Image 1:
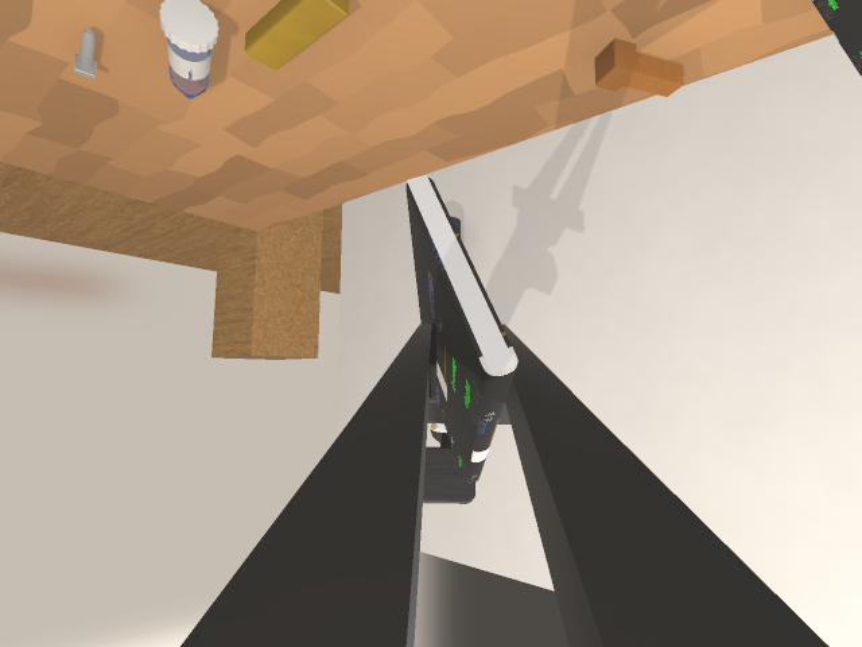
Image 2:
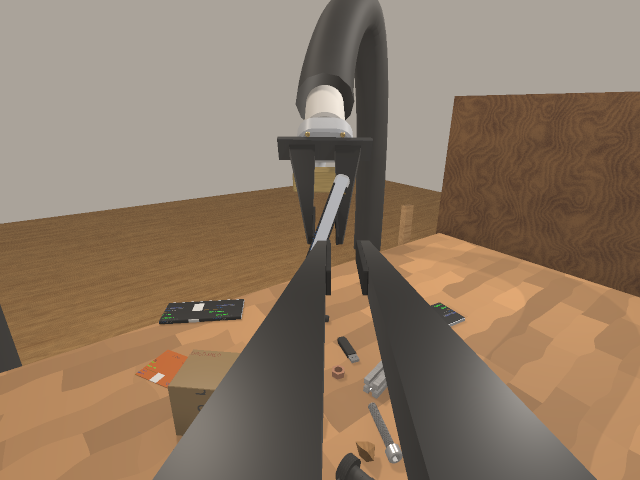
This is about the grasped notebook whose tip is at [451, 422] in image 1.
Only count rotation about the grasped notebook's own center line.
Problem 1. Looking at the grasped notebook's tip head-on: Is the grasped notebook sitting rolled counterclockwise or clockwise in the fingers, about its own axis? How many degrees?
20° clockwise
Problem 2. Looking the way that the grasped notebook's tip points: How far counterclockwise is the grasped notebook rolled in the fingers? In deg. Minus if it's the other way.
20
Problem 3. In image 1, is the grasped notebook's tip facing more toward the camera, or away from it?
away
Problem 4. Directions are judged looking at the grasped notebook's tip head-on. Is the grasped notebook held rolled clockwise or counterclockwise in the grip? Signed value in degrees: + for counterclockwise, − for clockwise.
-20
